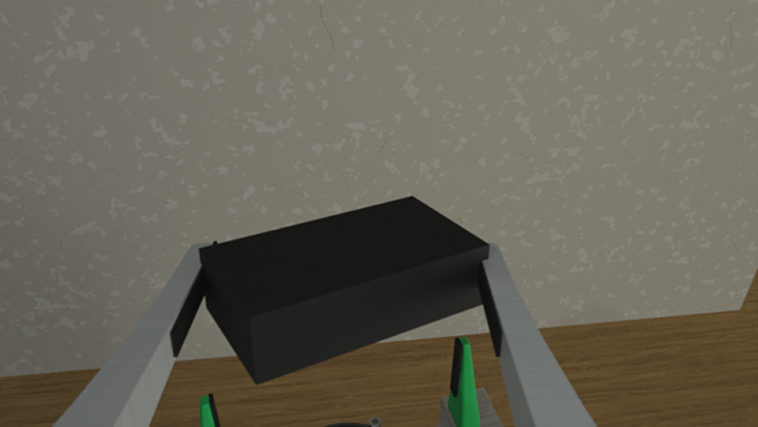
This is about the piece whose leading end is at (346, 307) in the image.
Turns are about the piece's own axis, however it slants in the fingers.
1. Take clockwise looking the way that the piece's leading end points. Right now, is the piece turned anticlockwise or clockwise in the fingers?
Anticlockwise
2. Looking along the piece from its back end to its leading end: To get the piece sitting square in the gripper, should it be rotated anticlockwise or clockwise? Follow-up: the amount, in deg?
31° clockwise
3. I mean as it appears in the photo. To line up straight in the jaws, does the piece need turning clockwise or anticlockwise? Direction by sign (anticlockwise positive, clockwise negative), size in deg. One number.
-31
